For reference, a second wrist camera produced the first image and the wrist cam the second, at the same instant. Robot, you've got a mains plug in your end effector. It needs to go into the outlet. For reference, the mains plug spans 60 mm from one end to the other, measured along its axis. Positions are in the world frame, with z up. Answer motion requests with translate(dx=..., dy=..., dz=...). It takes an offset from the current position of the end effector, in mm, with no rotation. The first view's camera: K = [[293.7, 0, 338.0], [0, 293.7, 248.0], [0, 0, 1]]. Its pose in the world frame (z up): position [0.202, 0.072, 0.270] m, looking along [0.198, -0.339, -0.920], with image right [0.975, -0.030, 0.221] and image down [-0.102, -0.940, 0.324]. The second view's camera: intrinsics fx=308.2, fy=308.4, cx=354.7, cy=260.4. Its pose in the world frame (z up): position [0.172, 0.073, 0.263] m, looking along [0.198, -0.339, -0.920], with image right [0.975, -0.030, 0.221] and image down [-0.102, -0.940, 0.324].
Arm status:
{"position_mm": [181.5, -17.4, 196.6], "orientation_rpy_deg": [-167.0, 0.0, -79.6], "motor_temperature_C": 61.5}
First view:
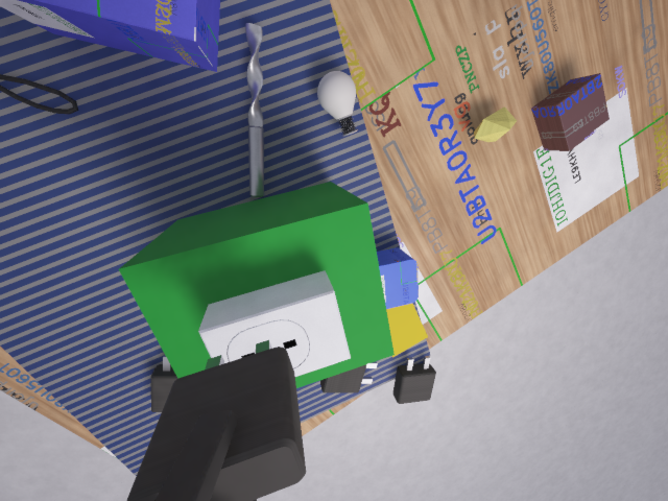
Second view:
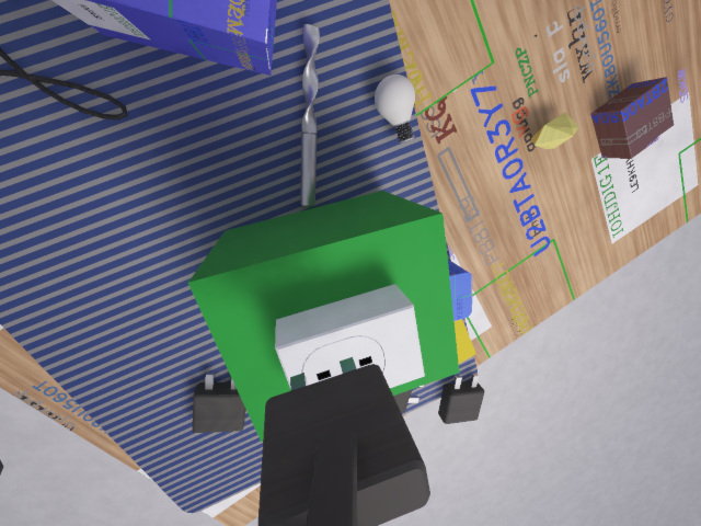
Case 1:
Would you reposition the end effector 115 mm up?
translate(dx=0.0, dy=0.0, dz=115.0)

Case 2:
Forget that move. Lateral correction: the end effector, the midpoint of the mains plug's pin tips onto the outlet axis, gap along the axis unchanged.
translate(dx=12.1, dy=-12.4, dz=0.0)
